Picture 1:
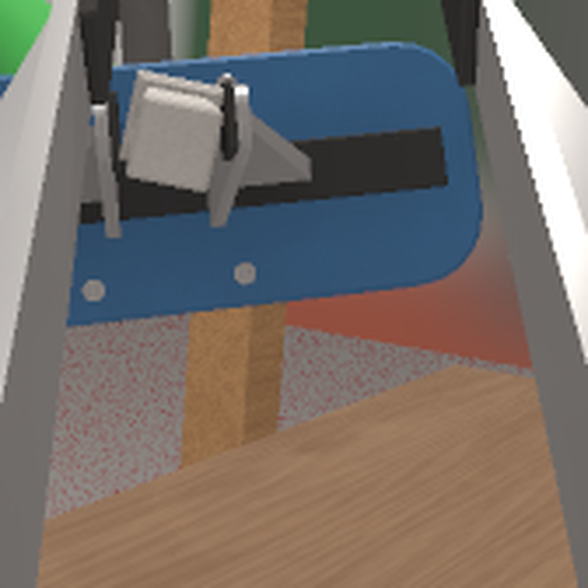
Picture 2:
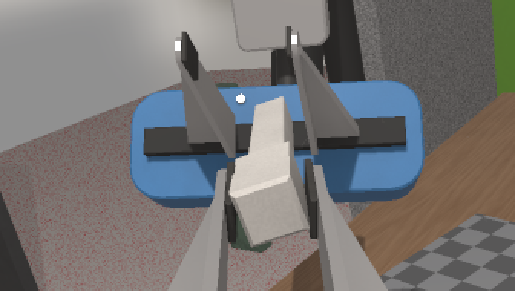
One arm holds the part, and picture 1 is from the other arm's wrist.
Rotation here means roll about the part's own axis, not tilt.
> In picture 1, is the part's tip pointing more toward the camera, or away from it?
toward
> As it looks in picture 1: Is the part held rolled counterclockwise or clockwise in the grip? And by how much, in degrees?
clockwise, 17.1°
